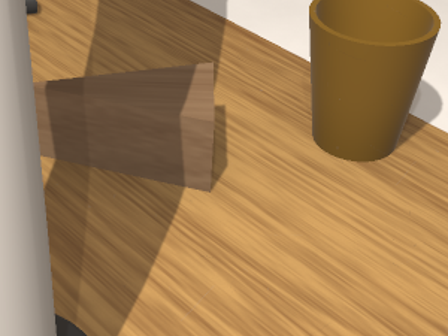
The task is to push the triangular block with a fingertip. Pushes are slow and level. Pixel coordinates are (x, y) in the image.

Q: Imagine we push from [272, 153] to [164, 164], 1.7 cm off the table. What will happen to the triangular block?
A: It slides, and turns clockwise by about 35° (seen from above).
